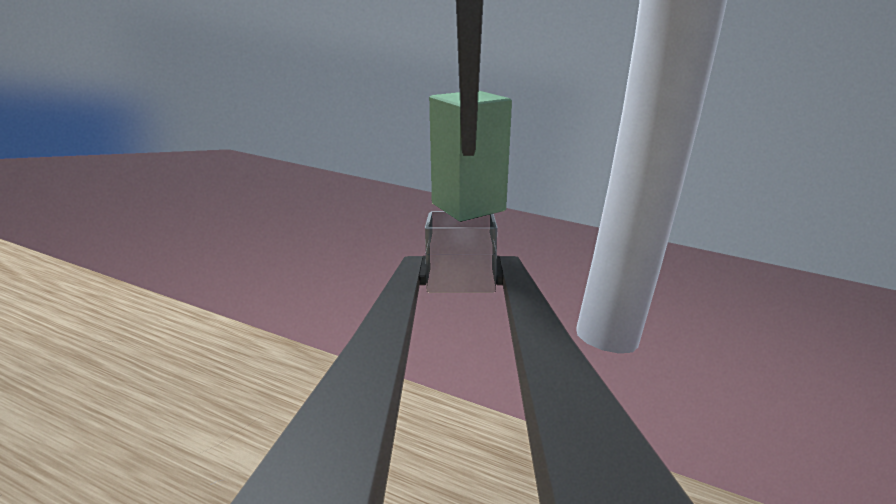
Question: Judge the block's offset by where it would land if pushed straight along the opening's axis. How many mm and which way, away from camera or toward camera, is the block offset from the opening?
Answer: 5.0 mm away from the camera.

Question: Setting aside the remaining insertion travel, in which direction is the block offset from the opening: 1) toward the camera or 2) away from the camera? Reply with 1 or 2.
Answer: 2

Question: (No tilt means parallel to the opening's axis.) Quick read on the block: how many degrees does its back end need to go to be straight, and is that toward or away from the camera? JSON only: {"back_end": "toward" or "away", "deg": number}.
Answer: {"back_end": "away", "deg": 10}

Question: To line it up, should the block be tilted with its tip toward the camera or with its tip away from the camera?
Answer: Tilt it 10° with its tip toward the camera.

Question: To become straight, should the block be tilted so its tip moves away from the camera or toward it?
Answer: It should be tilted so its tip moves toward the camera.

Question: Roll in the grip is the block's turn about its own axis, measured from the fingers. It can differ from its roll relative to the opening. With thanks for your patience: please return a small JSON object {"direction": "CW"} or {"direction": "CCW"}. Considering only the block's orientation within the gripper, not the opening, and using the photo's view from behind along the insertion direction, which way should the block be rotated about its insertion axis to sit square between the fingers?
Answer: {"direction": "CW"}

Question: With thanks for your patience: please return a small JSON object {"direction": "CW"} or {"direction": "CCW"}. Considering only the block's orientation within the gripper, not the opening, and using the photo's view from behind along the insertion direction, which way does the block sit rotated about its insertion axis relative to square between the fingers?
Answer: {"direction": "CCW"}

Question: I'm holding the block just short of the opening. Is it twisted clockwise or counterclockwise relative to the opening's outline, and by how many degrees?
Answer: Counterclockwise, 32 degrees.

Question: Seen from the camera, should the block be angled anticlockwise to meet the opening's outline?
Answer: No

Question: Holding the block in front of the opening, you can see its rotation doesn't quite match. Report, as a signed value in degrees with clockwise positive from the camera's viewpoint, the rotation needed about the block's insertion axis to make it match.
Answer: +32 degrees

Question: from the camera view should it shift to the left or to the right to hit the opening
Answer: to the left
